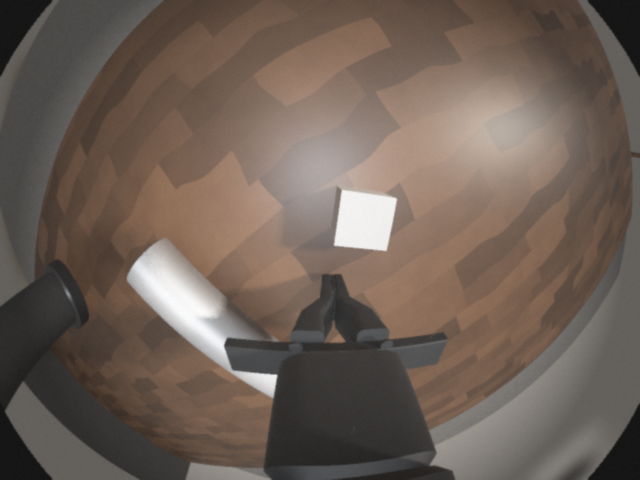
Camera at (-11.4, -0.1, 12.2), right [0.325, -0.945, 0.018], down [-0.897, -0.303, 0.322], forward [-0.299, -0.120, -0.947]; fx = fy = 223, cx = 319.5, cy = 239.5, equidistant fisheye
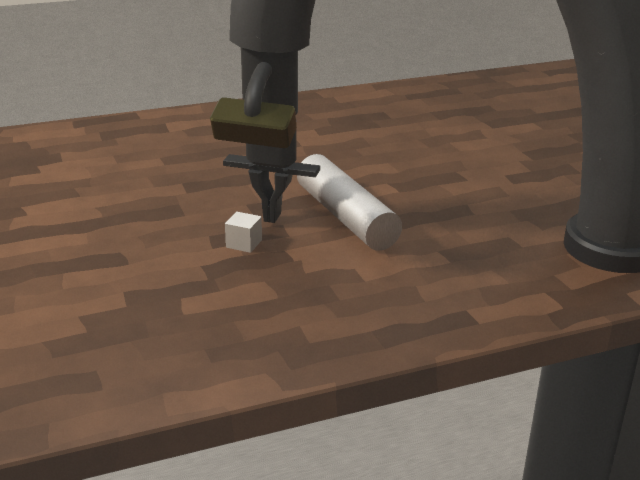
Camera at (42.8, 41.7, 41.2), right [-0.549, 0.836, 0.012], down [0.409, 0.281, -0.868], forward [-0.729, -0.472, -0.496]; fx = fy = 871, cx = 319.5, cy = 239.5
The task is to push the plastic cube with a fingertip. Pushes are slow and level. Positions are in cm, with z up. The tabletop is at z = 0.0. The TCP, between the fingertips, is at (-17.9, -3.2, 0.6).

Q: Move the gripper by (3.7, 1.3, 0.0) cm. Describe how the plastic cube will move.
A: It slides, and turns clockwise by about 30° (seen from above).
